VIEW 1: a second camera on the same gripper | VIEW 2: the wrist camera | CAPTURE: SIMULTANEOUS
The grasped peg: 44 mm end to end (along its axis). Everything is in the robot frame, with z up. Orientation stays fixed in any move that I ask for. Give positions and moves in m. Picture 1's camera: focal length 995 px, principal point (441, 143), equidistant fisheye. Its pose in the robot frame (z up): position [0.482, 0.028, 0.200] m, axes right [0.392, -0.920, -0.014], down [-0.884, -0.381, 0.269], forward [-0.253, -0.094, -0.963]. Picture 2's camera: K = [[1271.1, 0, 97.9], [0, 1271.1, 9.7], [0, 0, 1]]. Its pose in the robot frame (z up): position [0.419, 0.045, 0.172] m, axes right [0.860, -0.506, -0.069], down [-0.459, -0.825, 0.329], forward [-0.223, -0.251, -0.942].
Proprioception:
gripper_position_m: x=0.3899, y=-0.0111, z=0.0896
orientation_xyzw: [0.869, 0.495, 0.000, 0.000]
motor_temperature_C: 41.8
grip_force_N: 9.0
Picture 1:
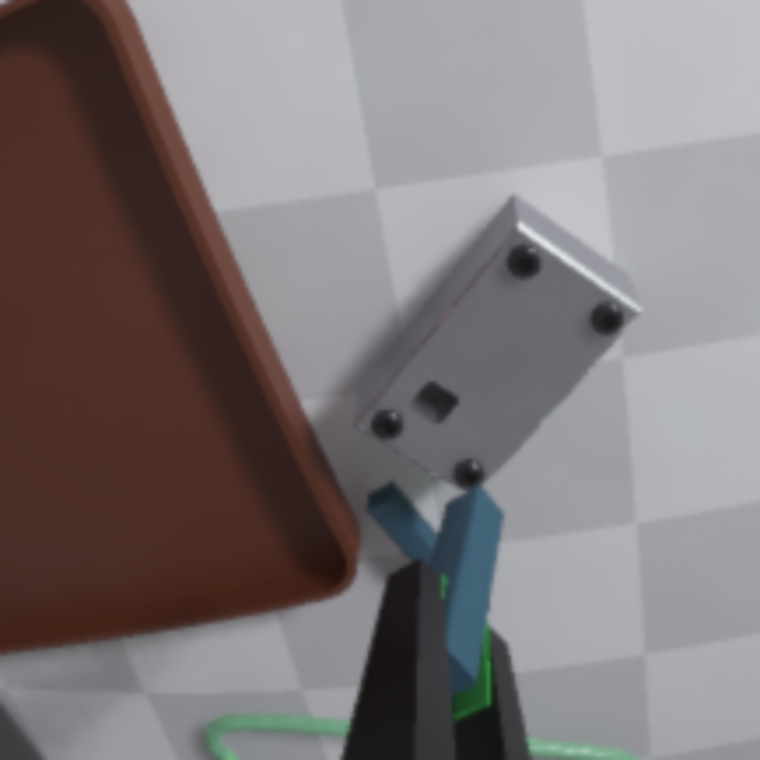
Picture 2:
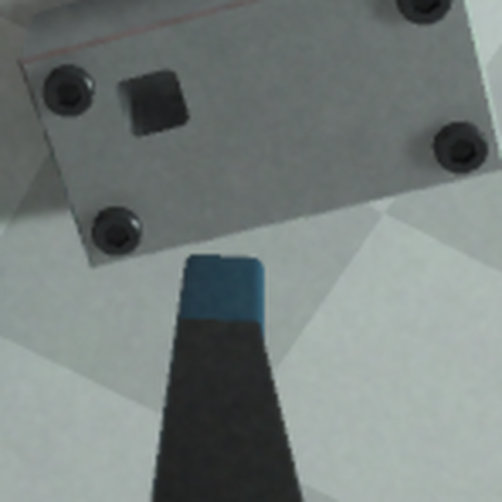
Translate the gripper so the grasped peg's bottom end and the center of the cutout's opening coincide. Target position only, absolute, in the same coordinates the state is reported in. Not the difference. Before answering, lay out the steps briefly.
Now at x=0.3899, y=-0.0111, z=0.0896
Move by x=-0.0062, y=0.0058, z=-0.0424
x: 0.3899 - 0.0062 = 0.3837
y: -0.0111 + 0.0058 = -0.0053
z: 0.0896 - 0.0424 = 0.0472
Final answer: x=0.3837, y=-0.0053, z=0.0472
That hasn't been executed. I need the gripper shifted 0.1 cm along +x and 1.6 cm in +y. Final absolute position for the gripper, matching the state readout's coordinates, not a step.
x=0.3909, y=0.0049, z=0.0896
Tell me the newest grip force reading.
9.0 N
